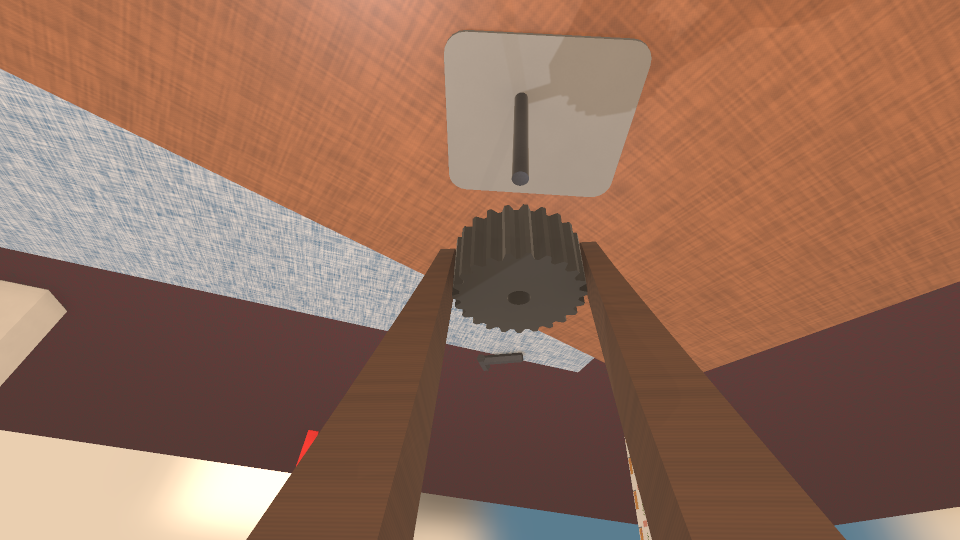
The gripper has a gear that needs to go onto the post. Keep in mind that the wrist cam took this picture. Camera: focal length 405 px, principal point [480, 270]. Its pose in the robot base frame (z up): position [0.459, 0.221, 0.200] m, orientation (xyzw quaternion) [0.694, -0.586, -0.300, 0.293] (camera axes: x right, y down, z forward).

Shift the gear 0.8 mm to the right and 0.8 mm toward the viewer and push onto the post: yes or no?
No. That move goes the wrong way. Swing the gear's rear end 3 degrees to the left, pivoting on its leading end. Move the gear 0.8 mm to the right and 0.8 mm away from the viewer. Then guide it straight on.
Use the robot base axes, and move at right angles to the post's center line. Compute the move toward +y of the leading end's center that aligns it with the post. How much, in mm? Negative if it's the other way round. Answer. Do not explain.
-1.0
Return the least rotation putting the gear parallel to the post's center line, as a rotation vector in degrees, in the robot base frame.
[-3, 0, 0]
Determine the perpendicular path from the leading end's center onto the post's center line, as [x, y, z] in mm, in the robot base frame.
[-0.7, -1.0, 0.0]
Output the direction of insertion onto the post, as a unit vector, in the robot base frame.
[0.00, 0.00, -1.00]
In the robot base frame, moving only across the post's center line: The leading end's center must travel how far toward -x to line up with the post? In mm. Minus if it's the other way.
0.7
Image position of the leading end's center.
[516, 250]
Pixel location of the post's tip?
[520, 178]
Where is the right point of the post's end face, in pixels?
[529, 178]
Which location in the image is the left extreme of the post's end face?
[511, 178]
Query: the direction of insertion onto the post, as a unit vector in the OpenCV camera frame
[0.07, -0.76, 0.65]
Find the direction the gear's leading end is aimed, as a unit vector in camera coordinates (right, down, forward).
[0.03, -0.77, 0.64]
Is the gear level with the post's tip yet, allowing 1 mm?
no
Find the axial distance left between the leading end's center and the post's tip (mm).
40.1 mm
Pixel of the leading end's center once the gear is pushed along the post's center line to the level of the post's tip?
[518, 177]
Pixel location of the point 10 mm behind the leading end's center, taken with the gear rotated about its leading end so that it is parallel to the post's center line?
[516, 273]
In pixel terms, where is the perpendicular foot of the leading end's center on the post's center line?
[519, 252]
